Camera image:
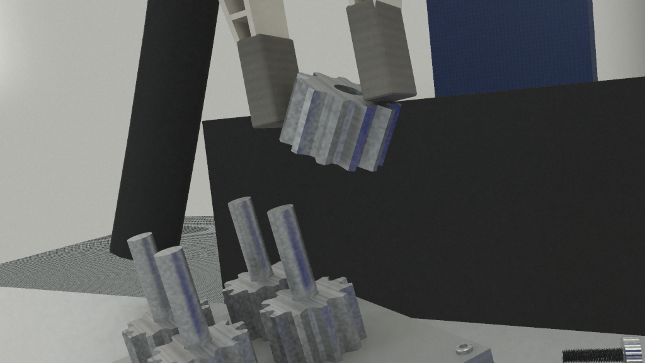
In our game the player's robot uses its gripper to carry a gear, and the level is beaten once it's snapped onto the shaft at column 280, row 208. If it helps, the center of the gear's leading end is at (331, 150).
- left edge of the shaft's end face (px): (267, 212)
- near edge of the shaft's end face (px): (280, 211)
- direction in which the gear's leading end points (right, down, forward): [-0.27, 0.91, 0.33]
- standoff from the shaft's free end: 16.6 mm
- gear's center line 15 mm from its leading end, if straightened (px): (317, 102)
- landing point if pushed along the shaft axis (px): (345, 201)

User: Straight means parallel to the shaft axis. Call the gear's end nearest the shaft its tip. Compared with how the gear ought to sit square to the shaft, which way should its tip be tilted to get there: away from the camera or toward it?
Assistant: Toward it

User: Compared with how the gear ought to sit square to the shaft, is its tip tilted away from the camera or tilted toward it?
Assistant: Away from the camera

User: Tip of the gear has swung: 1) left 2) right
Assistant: 1

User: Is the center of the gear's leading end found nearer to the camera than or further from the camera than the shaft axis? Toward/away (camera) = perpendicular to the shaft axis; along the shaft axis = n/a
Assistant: nearer

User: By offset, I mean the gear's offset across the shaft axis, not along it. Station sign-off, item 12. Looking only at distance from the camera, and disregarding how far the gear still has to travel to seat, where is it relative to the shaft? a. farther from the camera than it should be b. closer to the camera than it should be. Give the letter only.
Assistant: b
